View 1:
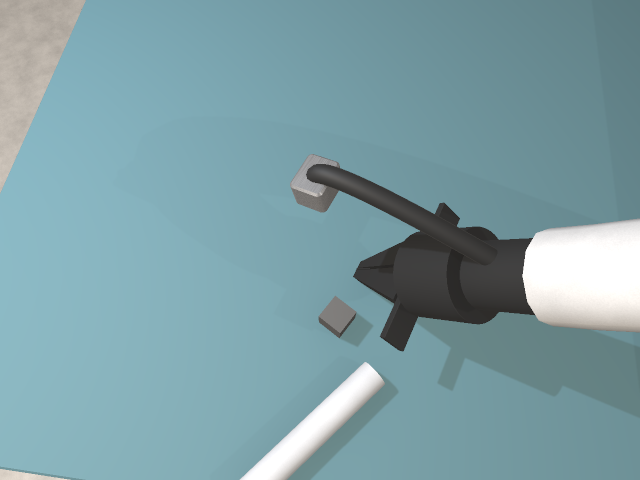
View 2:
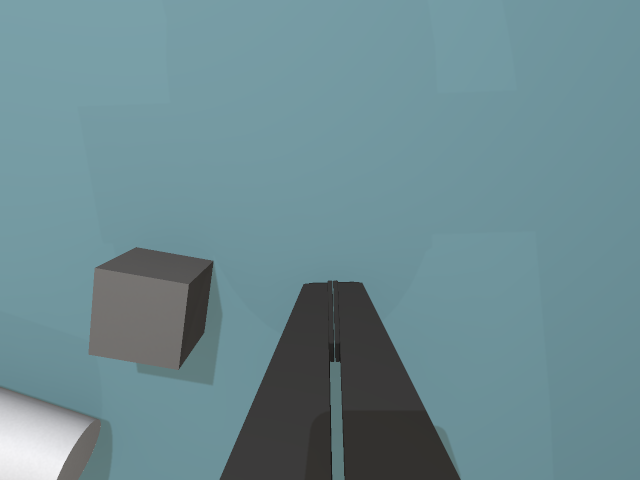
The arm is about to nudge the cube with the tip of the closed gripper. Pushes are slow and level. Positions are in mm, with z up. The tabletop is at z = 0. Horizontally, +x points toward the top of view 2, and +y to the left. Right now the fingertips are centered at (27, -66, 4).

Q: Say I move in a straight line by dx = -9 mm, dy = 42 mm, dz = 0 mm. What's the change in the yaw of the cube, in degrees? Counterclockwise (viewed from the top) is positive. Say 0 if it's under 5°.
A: -37
